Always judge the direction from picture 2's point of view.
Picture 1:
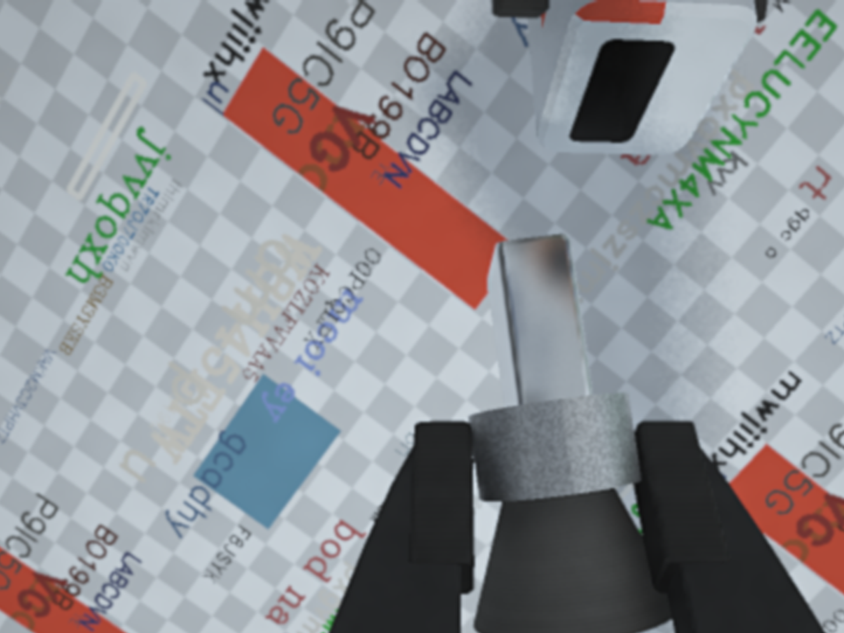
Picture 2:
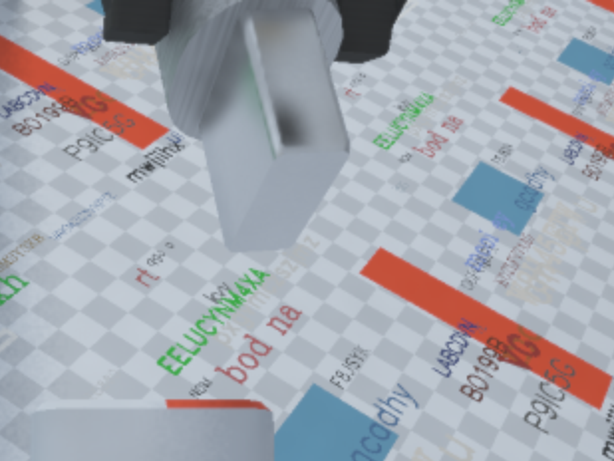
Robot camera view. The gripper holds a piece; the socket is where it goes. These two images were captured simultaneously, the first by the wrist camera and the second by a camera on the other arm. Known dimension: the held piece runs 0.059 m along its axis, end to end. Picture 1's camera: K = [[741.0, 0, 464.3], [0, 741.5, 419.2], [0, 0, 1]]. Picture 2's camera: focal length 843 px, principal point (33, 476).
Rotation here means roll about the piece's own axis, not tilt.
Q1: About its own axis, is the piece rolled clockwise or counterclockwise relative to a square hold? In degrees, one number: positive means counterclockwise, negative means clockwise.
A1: 1
